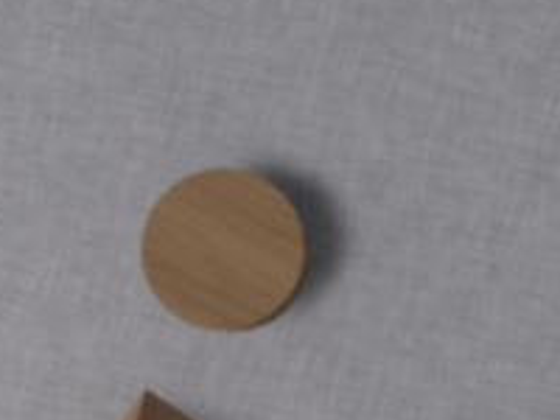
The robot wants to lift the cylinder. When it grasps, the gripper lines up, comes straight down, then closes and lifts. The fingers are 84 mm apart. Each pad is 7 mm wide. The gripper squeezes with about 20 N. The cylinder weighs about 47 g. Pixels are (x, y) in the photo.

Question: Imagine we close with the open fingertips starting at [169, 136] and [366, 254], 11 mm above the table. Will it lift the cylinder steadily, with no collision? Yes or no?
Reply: No
